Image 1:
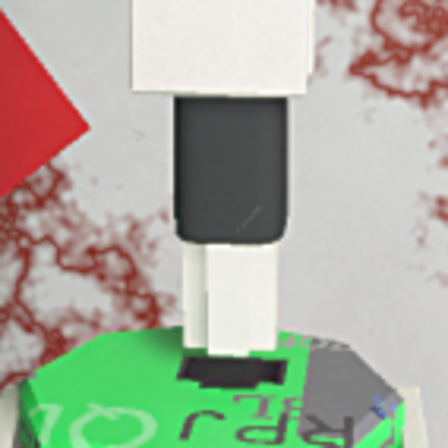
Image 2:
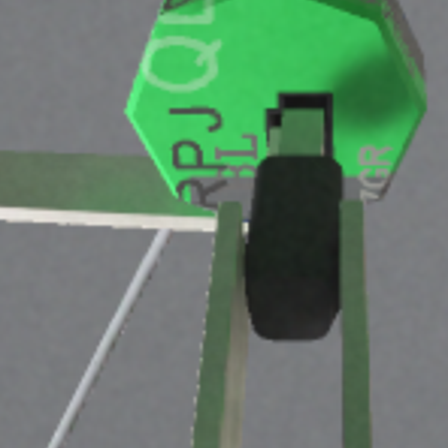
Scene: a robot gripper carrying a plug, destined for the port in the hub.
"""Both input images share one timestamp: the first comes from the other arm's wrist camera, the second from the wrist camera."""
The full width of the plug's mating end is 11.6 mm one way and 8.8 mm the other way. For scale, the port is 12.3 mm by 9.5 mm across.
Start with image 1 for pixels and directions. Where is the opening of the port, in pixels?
[232, 369]
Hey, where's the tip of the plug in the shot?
[232, 341]
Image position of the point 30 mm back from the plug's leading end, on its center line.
[231, 114]
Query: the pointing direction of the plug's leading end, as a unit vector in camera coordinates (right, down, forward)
[0.00, 0.95, 0.30]
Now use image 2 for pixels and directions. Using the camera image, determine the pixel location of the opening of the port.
[305, 128]
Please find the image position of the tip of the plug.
[304, 140]
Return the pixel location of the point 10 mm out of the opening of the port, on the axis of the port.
[303, 159]
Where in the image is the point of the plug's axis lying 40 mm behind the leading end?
[292, 287]
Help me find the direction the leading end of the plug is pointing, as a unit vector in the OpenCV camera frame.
[0.00, -0.47, 0.88]
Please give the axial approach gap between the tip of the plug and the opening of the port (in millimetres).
4.0 mm
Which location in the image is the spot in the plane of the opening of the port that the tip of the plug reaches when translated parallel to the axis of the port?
[305, 127]
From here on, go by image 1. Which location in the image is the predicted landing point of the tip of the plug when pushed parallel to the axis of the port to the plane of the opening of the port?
[232, 369]
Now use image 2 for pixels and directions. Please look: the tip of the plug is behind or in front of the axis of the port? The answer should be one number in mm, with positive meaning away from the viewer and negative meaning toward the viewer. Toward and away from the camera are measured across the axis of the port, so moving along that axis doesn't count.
-0.1
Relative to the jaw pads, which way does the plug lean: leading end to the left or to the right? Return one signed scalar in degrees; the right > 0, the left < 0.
2
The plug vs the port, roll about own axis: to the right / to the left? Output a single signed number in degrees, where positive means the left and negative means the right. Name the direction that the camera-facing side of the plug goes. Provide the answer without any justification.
0
